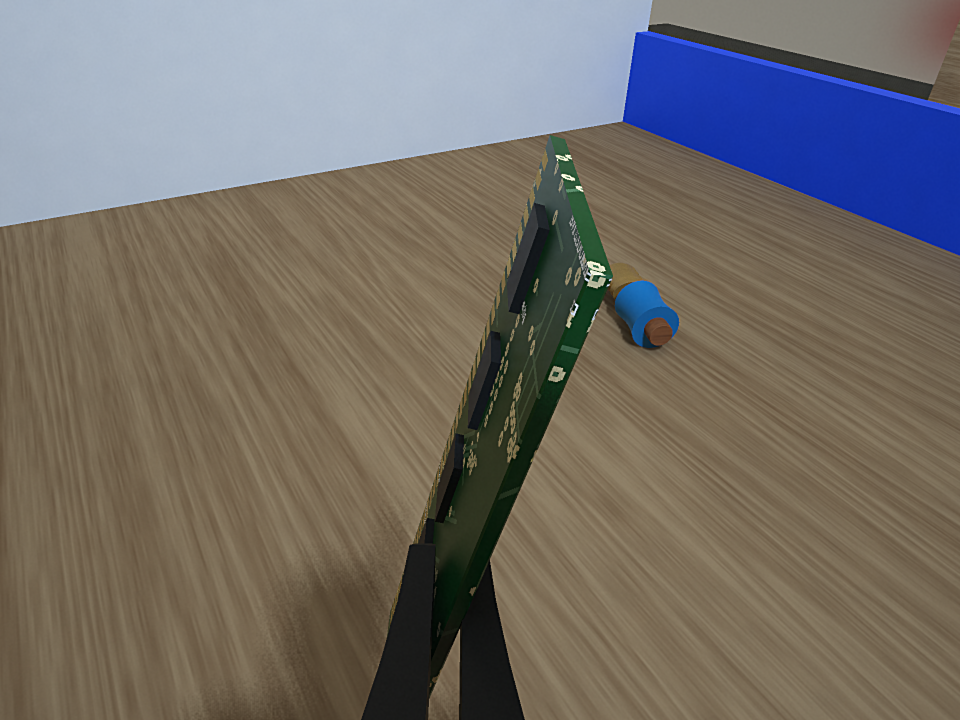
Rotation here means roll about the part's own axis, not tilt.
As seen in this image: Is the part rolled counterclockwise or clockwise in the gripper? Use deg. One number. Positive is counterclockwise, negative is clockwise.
-13
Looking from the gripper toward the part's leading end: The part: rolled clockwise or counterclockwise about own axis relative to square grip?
clockwise
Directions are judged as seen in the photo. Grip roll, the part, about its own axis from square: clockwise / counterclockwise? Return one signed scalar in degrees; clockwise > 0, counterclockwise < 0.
13
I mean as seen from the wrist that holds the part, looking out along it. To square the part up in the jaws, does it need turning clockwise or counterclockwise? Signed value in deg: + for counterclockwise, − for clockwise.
13
